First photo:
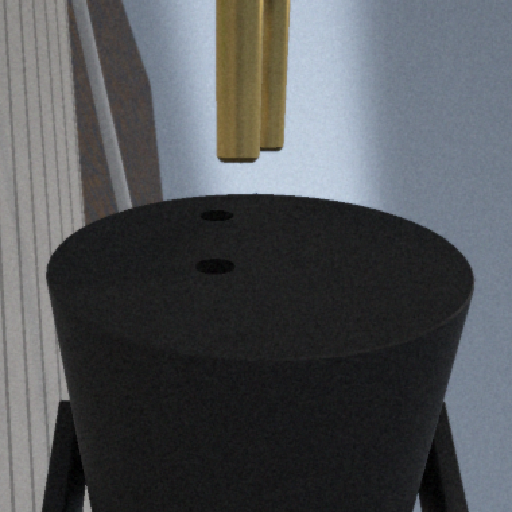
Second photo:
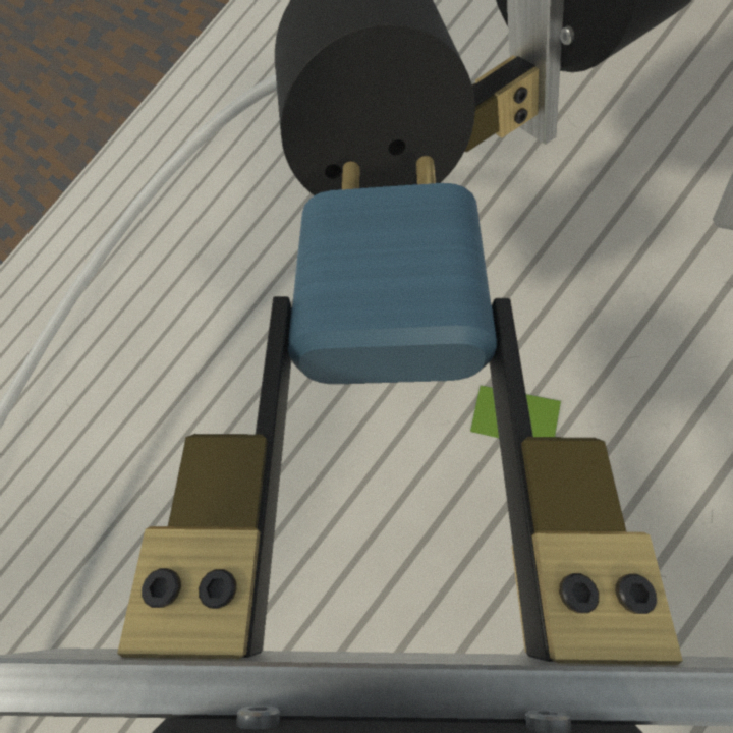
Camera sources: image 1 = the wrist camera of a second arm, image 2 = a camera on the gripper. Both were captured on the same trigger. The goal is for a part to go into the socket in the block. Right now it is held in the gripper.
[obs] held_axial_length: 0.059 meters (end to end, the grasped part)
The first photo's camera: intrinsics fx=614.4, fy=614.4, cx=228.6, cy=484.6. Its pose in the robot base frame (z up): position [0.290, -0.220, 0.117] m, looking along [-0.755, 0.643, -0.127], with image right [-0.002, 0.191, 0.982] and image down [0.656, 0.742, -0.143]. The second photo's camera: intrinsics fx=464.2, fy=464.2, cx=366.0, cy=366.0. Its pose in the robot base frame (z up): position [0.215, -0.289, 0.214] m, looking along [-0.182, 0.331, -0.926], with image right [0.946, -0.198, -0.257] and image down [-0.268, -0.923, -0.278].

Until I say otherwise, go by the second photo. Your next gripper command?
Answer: Tilt the part's tail end 9 degrees to the right, pivoting on its tip. Roll it 12 degrees anticlockwise, as seen from its tail end. Move the part 5.7 mm to the left and 4.9 mm away from the viewer. Then guide it straight in.

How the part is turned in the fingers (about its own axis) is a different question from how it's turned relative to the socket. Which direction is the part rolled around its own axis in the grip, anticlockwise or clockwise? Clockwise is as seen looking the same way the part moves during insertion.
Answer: Anticlockwise
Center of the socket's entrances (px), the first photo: (216, 238)
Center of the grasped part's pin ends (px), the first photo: (253, 155)
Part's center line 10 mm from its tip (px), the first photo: (256, 47)
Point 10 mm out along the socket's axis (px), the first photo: (215, 155)
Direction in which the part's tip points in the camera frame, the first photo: [-0.01, 0.85, 0.52]
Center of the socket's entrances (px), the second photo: (364, 159)
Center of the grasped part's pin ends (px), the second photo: (388, 164)
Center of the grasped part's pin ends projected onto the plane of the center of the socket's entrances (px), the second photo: (381, 138)
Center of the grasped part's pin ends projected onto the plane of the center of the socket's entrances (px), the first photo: (250, 255)

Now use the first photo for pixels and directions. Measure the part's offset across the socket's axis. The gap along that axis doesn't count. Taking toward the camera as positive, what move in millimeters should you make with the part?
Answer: -6.0 mm

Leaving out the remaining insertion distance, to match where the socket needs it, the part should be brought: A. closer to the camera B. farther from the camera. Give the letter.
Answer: B
